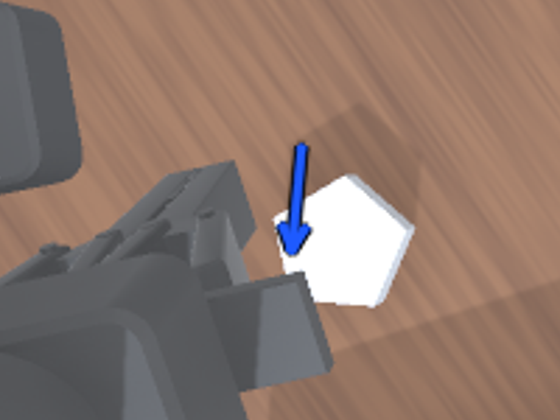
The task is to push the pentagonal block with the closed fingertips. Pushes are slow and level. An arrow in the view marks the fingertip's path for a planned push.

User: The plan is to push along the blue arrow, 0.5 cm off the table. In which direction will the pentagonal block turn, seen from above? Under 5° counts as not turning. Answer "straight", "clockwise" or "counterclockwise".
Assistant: counterclockwise

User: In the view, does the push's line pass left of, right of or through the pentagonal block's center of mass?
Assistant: Left of it

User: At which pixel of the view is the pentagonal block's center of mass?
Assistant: [343, 244]

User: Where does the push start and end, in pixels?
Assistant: From [301, 147] to [291, 249]
